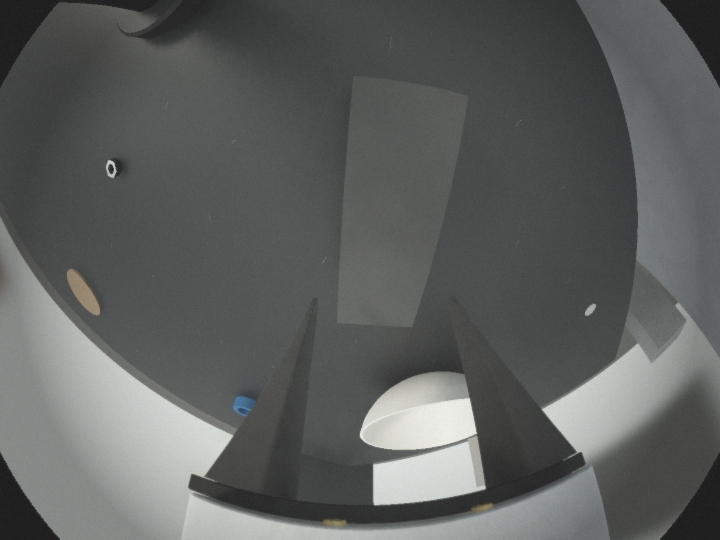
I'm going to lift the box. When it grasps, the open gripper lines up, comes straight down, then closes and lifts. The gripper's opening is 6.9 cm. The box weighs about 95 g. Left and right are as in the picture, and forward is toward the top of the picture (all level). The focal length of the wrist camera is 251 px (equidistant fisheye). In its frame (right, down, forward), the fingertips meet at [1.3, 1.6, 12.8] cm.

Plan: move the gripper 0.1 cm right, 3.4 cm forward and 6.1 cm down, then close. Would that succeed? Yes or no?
Yes

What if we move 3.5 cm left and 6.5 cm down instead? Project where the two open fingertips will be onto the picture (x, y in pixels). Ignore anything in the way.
[285, 242] and [377, 240]

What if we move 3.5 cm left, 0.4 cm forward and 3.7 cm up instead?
[229, 346] and [389, 352]

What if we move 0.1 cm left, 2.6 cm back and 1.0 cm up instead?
[319, 346] and [440, 343]

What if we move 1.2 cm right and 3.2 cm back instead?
[342, 340] and [453, 336]

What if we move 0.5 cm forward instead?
[316, 293] and [450, 290]

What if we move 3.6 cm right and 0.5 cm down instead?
[386, 294] and [500, 291]

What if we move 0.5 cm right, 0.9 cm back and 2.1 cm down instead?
[332, 289] and [443, 287]

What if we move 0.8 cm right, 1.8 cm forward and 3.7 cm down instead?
[336, 238] and [449, 237]
